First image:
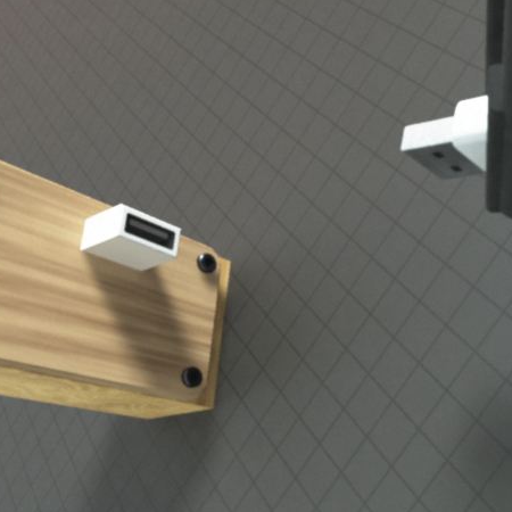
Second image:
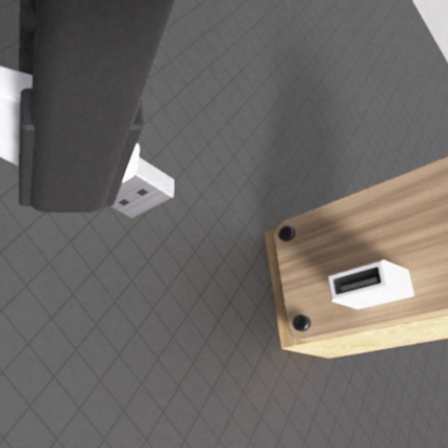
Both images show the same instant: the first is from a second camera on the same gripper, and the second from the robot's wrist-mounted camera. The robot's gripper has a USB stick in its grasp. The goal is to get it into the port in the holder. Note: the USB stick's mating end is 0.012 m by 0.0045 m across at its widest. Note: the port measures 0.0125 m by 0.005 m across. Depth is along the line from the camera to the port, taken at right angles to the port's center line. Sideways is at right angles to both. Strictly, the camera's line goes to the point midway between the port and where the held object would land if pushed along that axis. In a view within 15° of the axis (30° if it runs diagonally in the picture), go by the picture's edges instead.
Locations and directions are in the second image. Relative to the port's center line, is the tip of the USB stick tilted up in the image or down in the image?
Down
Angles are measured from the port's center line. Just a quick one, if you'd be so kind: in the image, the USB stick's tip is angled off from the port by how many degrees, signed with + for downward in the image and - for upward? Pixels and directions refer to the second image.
+9°
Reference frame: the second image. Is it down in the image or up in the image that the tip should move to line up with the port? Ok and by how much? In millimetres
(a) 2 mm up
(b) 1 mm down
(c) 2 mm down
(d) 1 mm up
c
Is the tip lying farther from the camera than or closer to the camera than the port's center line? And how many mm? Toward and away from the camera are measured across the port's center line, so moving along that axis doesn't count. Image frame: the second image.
Farther, 4 mm
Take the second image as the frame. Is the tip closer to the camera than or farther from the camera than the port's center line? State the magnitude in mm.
Farther, 4 mm
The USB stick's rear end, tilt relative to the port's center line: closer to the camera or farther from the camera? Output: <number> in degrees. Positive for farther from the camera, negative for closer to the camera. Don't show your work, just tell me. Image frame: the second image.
6
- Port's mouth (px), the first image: [150, 231]
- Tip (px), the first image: [423, 154]
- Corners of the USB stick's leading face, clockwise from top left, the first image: [404, 126], [445, 158], [441, 180], [399, 150]
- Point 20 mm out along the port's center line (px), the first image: [205, 210]
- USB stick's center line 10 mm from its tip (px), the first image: [470, 146]
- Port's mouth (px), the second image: [356, 281]
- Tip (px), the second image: [152, 199]
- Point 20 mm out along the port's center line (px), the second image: [316, 267]
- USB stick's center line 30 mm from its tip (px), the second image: [41, 133]
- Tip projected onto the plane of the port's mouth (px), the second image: [345, 269]
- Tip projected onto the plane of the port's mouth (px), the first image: [157, 252]
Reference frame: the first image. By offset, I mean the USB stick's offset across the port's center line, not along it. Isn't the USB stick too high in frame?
No
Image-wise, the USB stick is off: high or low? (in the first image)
Low
